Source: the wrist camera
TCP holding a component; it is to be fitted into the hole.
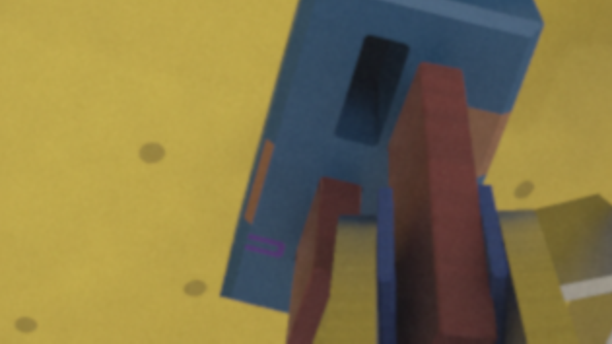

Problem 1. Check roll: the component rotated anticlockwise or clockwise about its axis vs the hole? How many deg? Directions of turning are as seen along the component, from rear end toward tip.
Anticlockwise, 1°
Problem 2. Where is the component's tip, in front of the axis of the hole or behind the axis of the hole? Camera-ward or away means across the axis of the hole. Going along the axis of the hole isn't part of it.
Behind
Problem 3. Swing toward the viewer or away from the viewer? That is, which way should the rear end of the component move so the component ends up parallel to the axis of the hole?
Toward
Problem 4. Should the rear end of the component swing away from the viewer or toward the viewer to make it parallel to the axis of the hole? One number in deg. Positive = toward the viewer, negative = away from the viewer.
+13
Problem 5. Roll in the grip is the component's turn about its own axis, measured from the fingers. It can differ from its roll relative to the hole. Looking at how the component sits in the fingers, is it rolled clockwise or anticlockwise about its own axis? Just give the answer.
Clockwise
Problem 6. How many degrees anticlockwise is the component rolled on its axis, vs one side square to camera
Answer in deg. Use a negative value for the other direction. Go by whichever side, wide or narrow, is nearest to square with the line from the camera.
-20
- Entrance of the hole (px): [371, 92]
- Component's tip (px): [424, 108]
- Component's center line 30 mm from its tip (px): [439, 312]
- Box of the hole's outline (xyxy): [333, 33, 411, 147]
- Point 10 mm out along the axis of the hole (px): [370, 133]
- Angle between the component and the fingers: 13°
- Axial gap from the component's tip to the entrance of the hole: 1.8 mm
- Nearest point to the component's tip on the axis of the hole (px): [371, 99]
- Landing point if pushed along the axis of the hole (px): [423, 102]
